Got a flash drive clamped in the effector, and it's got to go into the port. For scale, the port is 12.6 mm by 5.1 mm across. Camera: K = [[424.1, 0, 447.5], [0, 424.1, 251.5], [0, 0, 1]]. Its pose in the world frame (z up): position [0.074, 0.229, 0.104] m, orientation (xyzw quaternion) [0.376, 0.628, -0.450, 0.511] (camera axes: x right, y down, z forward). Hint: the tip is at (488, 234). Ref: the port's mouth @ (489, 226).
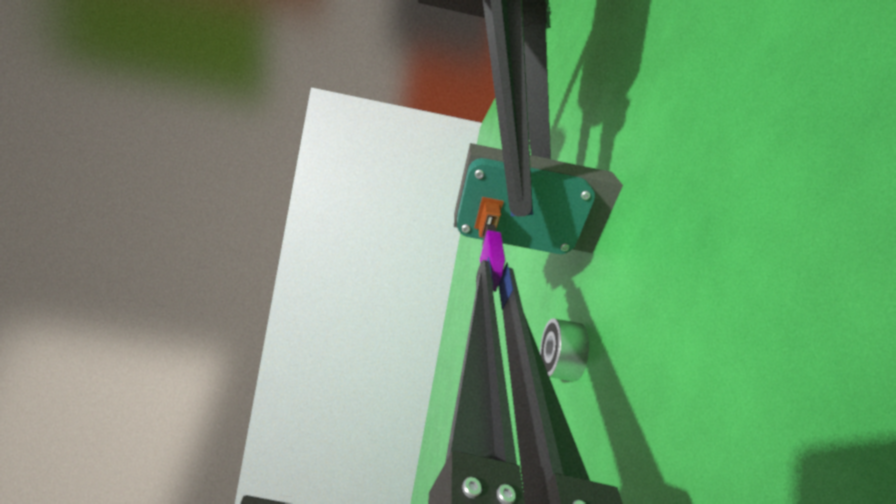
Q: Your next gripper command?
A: Move the flash drive 1.0 mm to the right and 3.2 mm toward the viewer. Then guide it straight in.
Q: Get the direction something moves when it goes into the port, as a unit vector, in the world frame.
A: [-0.23, -0.97, 0.00]
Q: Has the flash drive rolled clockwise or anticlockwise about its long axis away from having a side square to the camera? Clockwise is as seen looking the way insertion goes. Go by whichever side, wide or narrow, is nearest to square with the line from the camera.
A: Clockwise
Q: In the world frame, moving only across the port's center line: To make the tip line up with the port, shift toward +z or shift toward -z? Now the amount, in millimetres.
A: +z, 0.1 mm
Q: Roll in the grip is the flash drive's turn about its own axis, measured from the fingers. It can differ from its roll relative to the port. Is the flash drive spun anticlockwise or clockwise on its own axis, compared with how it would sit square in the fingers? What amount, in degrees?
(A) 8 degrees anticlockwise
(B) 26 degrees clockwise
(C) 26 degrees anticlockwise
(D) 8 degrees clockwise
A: A
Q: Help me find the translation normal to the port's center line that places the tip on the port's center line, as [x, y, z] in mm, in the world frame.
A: [-3.3, 0.8, 0.1]
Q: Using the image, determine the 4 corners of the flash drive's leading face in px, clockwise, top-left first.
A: (487, 223), (495, 225), (490, 244), (481, 243)
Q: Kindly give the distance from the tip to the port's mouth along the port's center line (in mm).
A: 2.4 mm
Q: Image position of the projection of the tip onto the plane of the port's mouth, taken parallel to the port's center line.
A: (488, 232)
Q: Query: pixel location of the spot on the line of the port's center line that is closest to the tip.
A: (490, 228)
